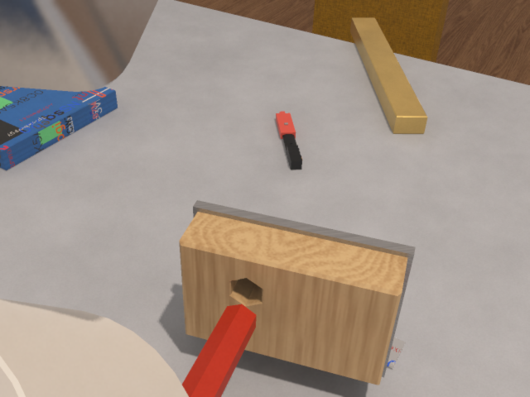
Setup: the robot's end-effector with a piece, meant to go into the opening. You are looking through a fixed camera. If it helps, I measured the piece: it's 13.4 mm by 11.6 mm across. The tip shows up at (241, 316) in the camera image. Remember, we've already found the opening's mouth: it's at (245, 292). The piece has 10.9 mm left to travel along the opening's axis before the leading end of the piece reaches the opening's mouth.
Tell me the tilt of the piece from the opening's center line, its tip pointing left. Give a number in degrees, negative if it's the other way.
-3
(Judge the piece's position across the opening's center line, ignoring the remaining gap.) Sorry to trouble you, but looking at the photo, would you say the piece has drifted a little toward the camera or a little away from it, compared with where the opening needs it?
away
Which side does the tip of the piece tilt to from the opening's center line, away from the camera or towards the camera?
Away
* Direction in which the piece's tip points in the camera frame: [0.33, -0.52, 0.78]
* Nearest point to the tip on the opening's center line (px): (236, 312)
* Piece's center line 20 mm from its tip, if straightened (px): (222, 358)
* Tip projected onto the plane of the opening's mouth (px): (250, 296)
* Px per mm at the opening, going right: 2.6
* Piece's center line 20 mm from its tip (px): (220, 356)
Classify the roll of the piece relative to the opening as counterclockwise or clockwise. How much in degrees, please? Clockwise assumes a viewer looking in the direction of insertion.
0 deg
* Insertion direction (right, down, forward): [0.29, -0.57, 0.77]
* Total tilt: 4 deg
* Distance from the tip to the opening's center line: 2.5 mm
